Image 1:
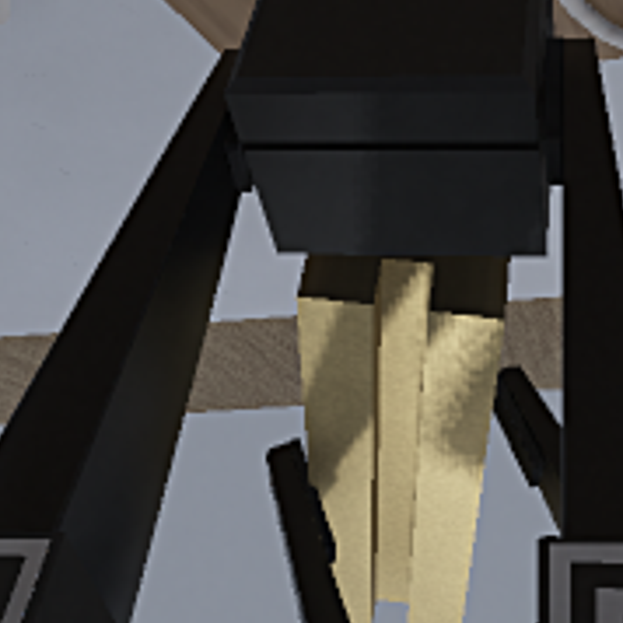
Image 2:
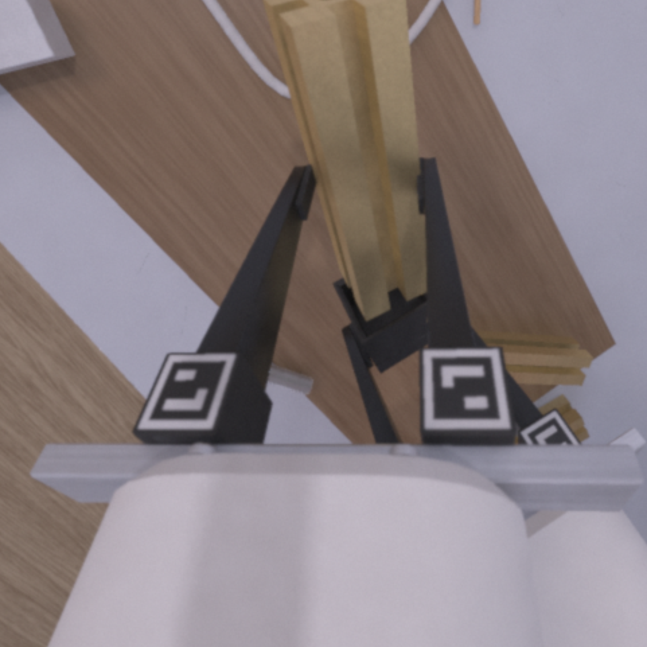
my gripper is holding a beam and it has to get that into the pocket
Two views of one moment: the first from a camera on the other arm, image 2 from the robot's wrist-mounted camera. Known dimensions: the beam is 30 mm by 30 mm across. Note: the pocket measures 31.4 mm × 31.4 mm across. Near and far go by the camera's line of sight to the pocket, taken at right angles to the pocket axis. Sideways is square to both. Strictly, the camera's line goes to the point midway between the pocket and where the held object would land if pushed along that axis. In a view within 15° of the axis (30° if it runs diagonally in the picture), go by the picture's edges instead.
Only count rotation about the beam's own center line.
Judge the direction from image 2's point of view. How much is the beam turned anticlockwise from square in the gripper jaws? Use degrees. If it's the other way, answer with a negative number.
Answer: 28.4
